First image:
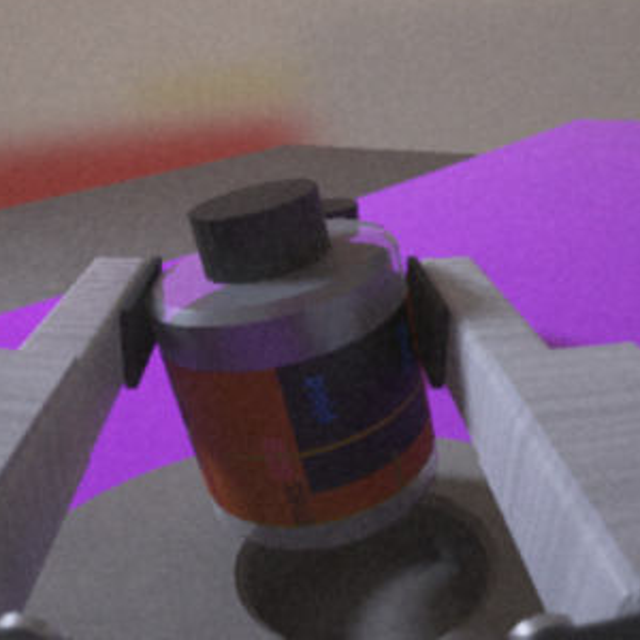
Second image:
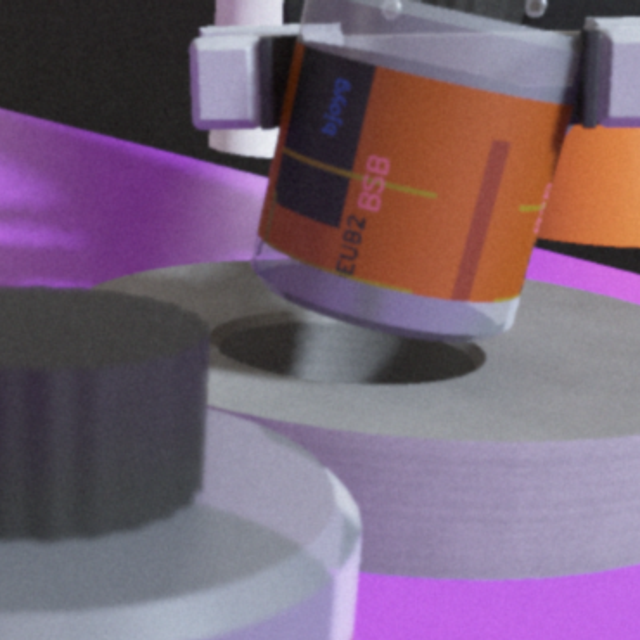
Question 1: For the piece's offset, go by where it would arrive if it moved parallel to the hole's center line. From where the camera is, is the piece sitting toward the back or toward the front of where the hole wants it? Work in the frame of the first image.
back
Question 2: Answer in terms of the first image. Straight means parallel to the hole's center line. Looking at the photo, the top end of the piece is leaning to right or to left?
left
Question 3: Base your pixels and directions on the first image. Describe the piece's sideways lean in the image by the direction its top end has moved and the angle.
Left, 9°
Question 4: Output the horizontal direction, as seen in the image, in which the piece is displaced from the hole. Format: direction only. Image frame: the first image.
left
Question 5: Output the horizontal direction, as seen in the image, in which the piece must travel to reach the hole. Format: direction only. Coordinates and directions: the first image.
right
